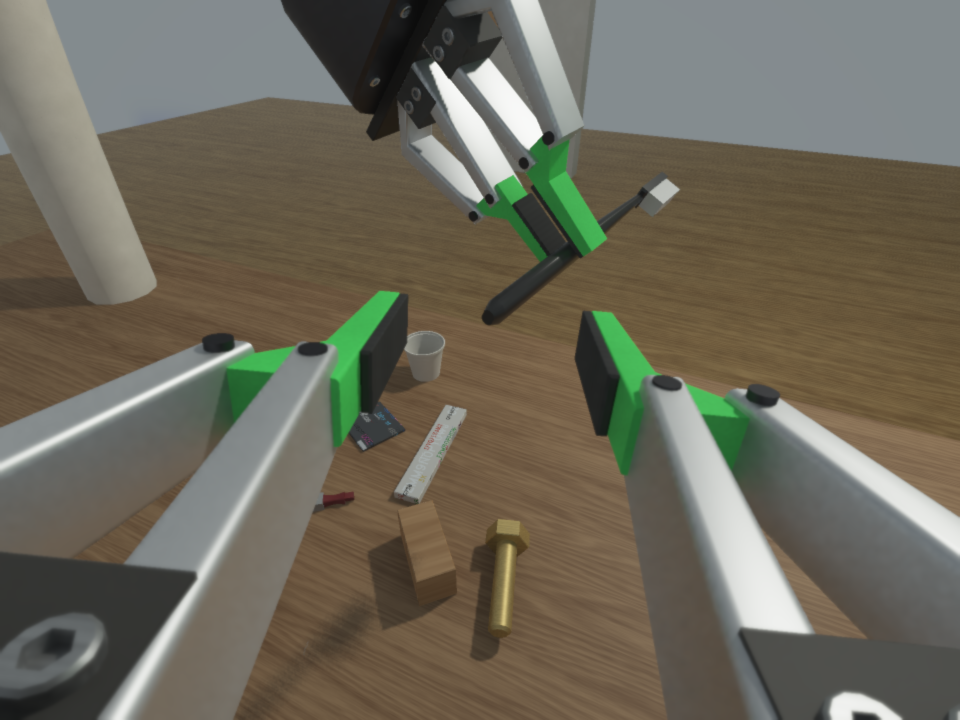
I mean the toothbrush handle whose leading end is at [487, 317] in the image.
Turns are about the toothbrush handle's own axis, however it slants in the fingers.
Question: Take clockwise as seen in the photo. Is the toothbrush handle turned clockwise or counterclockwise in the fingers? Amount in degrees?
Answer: 17.0° counterclockwise
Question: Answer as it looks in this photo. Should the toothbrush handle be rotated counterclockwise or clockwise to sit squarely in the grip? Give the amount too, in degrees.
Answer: 17.0° clockwise
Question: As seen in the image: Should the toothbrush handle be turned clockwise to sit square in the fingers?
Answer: Yes
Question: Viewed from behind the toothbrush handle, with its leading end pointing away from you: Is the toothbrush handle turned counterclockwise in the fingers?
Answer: No
